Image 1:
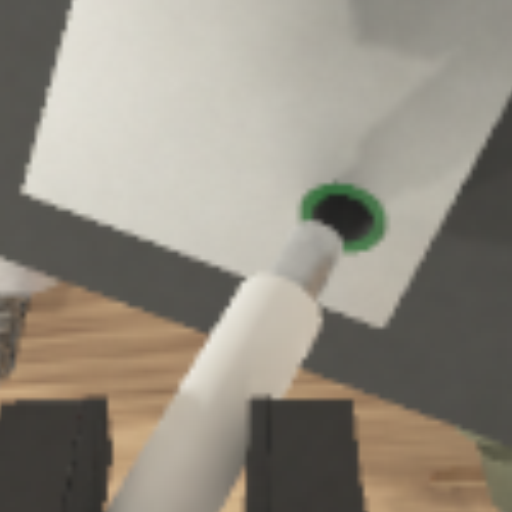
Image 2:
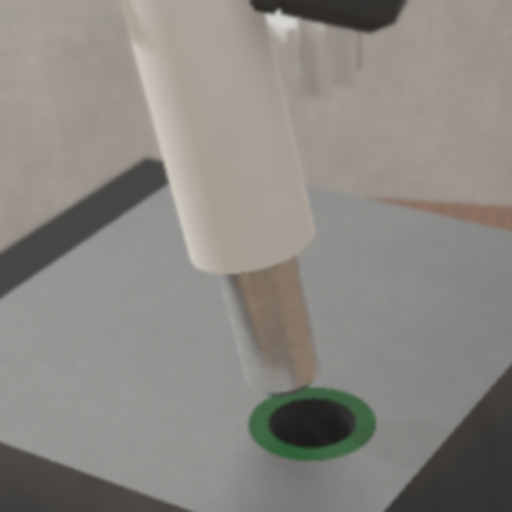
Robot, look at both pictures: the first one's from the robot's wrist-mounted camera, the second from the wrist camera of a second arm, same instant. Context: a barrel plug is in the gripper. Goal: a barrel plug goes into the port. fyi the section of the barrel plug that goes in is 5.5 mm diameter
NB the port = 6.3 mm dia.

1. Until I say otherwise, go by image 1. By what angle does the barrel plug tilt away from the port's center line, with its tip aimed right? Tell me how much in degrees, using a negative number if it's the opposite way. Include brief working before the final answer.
Tip at (320, 237)
30 mm back along its center line: (199, 449)
If it were straight, that would be at (260, 461)
The difference has a component of 62.0 px left
At about 11.45 px/mm, that's 62.0 / 11.45 = 5.4 mm
Its back end leans asin(5.4 / 30) = 10° that way, so its tip points right
=> 10
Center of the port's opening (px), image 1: (342, 218)
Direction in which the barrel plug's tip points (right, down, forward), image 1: [0.34, -0.69, 0.64]
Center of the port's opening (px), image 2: (312, 423)
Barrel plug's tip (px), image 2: (287, 381)
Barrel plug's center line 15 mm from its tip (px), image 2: (239, 189)
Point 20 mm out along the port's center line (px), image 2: (305, 166)
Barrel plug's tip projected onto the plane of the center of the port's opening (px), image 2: (288, 420)
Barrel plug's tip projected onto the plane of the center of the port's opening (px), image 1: (326, 216)
